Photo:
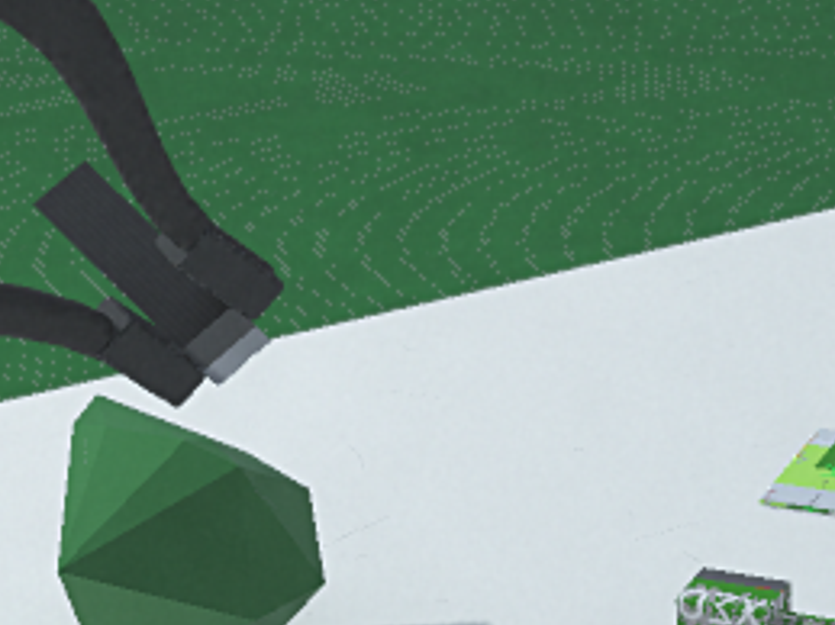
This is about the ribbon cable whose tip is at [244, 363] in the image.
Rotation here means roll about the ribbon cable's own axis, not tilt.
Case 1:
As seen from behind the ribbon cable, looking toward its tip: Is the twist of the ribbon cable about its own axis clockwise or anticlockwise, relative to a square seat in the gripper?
anticlockwise
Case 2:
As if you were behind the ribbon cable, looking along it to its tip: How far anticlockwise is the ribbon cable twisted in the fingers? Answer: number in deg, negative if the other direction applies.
+18
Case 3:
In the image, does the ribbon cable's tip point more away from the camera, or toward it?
toward
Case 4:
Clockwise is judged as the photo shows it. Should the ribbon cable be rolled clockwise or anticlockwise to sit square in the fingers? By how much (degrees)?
18 degrees anticlockwise
